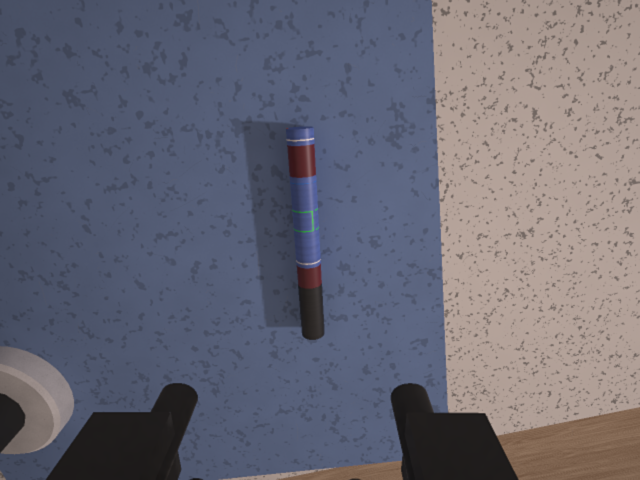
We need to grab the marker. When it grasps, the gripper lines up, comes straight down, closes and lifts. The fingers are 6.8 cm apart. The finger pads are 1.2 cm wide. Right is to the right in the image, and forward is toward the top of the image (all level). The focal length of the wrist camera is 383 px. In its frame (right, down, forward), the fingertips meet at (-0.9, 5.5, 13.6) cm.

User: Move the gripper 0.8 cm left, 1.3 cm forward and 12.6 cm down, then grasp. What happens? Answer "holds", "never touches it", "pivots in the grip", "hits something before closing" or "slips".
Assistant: holds

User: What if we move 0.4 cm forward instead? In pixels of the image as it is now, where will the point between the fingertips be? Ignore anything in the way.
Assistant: (293, 387)

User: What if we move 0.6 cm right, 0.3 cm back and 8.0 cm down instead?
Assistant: (314, 292)

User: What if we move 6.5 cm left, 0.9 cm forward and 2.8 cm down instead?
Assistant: (142, 327)
